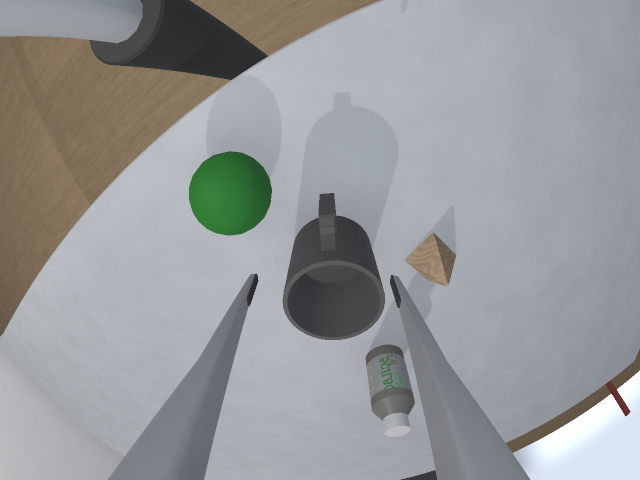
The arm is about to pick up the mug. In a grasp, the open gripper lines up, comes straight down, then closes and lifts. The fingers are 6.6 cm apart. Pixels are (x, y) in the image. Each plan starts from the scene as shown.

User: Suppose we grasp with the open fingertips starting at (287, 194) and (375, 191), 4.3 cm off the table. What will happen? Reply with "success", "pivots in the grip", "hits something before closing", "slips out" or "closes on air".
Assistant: closes on air

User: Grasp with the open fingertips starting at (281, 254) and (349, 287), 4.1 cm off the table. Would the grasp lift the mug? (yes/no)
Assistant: yes

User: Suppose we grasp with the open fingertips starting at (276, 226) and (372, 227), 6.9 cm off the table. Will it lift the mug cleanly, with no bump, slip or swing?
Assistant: No.

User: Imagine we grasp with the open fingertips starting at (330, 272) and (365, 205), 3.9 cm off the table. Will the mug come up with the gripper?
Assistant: Yes.

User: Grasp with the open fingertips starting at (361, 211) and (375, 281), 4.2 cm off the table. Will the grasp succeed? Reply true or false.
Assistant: false

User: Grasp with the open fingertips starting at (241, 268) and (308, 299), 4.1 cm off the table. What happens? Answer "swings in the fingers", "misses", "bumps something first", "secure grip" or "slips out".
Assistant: bumps something first

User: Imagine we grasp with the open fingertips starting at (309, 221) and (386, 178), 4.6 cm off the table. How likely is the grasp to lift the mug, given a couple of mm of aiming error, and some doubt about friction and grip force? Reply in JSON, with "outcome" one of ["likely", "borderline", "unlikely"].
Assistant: {"outcome": "borderline"}

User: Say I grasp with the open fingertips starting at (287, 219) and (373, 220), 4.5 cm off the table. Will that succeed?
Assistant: Yes

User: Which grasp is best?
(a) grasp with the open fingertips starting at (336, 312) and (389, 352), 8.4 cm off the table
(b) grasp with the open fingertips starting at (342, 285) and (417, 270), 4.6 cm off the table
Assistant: (b)

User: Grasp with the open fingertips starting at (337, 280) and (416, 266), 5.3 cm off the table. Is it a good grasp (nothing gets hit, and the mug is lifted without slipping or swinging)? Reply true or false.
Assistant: true
